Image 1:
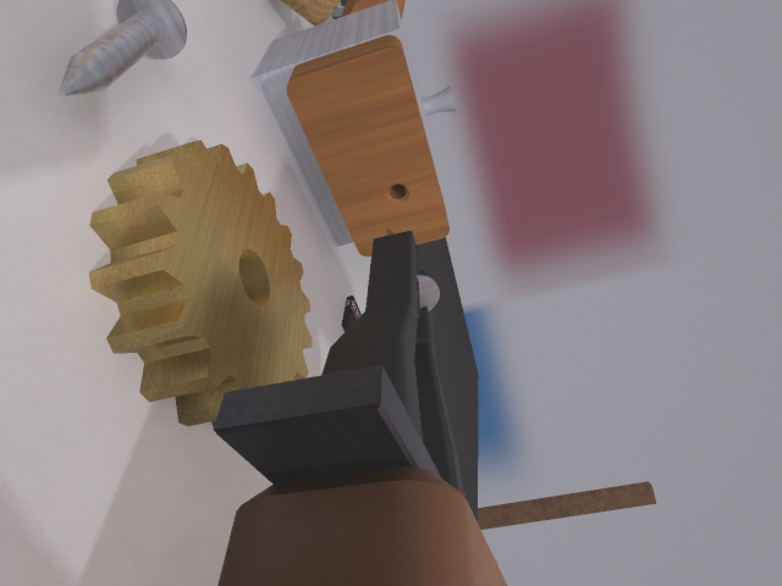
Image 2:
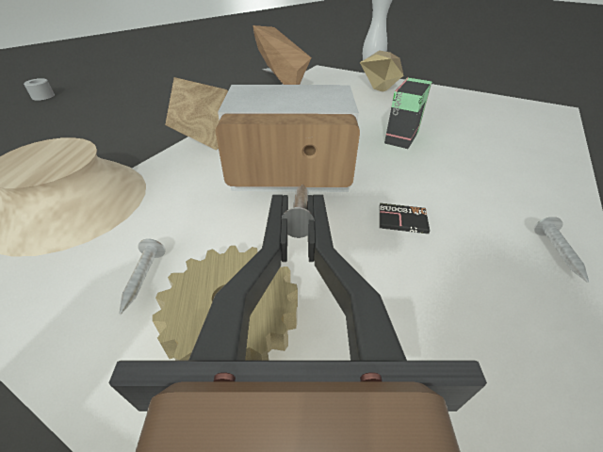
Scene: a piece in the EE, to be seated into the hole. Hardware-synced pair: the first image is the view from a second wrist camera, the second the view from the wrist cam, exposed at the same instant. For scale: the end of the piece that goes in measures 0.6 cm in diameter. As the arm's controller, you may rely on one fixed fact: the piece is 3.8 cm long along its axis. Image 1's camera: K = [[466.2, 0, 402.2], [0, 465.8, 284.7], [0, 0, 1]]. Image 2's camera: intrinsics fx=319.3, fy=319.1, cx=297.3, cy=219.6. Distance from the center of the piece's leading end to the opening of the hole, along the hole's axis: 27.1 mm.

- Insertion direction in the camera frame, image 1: [-0.04, -0.67, 0.74]
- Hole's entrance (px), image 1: [397, 193]
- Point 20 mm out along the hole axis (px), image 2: [310, 171]
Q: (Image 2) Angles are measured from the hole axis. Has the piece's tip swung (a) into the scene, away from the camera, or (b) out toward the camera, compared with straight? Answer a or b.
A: a
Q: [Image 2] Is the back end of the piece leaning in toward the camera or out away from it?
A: toward
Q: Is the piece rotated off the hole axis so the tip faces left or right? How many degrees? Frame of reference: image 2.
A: 3° right
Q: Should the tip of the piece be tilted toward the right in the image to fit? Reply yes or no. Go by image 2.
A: no
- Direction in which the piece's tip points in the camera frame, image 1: [-0.22, -0.57, 0.79]
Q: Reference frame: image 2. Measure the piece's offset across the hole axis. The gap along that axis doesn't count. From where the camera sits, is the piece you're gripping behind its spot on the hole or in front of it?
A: Behind
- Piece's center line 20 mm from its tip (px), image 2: [300, 202]
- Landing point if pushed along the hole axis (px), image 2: [302, 156]
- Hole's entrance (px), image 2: [309, 151]
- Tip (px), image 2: [303, 184]
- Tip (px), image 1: [387, 229]
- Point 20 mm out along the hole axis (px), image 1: [399, 223]
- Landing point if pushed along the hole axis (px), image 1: [386, 187]
